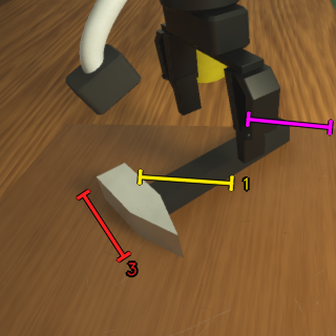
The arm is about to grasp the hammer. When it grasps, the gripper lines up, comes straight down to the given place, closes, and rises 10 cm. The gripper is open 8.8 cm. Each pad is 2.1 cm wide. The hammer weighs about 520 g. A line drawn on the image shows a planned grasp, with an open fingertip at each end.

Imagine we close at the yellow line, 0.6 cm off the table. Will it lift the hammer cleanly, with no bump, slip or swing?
No
